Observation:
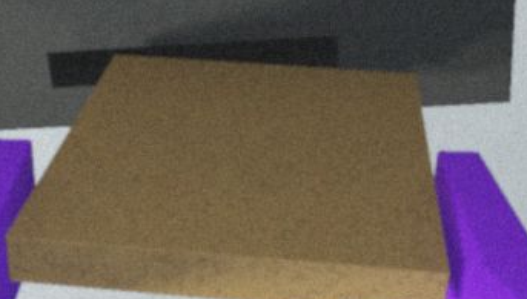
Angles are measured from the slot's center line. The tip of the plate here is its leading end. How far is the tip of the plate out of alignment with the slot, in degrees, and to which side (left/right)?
5 degrees, right

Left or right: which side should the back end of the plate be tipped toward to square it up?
Right

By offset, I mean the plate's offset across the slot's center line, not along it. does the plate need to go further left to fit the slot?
yes

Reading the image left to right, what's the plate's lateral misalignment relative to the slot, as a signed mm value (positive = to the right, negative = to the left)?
+13.0 mm

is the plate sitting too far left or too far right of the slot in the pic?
too far right

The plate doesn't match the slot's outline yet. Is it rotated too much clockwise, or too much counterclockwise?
It's rotated too much clockwise.

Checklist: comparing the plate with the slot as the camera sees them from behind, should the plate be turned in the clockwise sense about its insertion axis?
No

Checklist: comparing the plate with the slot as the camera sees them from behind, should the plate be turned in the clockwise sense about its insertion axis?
No
